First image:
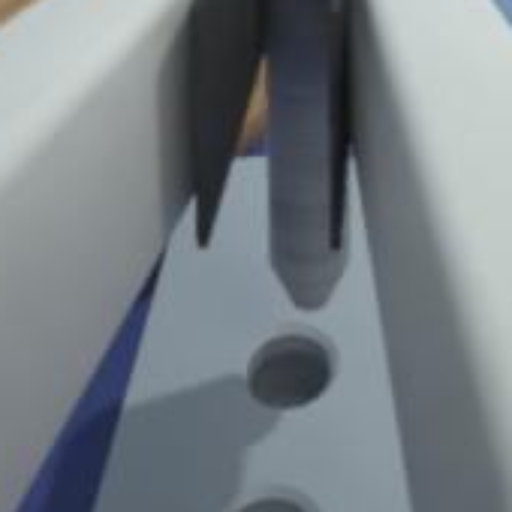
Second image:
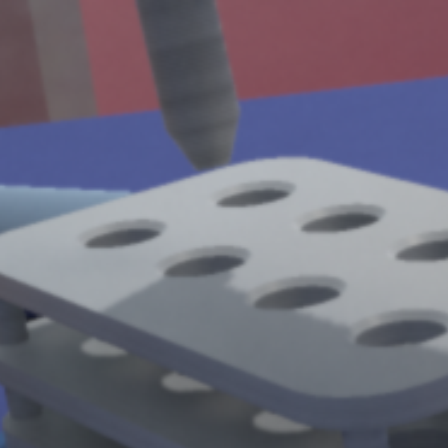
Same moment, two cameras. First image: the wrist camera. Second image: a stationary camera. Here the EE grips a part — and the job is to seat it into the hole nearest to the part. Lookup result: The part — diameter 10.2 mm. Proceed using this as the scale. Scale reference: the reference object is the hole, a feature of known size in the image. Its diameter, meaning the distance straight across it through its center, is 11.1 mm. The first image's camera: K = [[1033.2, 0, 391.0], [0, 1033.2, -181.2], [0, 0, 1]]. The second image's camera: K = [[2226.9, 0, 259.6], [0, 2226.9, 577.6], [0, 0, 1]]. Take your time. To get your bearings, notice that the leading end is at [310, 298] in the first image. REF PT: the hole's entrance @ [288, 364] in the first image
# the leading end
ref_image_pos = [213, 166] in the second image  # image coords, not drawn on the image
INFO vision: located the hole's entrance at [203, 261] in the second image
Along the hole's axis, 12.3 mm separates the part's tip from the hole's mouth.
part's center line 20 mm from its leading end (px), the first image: [309, 154]
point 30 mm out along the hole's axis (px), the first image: [279, 183]
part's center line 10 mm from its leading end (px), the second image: [195, 91]
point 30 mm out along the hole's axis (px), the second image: [170, 37]
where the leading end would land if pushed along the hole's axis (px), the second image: [226, 255]
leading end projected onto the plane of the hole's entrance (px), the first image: [313, 369]
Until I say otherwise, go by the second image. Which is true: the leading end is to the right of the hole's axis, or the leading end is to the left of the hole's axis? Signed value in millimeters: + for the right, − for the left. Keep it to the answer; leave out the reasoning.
+3.1
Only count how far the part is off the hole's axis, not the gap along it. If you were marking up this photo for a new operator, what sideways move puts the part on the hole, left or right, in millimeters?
Left, 3.1 mm
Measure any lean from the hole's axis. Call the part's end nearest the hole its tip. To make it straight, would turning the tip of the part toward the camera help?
No
